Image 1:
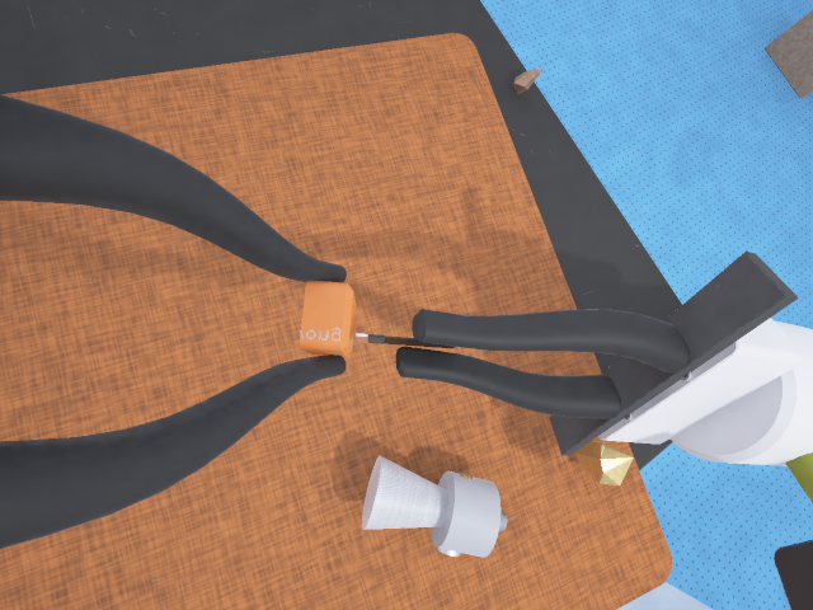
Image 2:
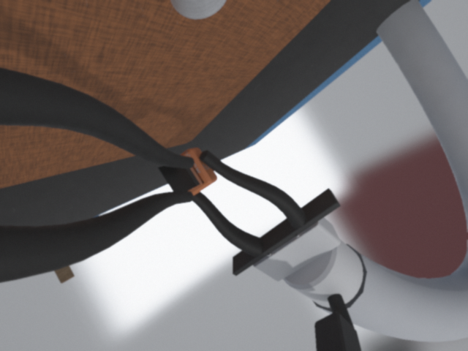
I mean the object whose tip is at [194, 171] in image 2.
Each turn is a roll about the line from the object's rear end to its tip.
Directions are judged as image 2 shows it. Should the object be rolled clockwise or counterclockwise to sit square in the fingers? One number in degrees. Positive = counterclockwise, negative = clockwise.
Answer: -32

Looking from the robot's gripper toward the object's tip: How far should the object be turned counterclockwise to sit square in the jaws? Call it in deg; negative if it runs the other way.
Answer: -32

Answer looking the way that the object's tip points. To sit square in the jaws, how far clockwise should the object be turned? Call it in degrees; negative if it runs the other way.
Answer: +32

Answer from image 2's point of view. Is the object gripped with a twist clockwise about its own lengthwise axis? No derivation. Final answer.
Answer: No

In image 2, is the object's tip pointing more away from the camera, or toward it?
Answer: Away
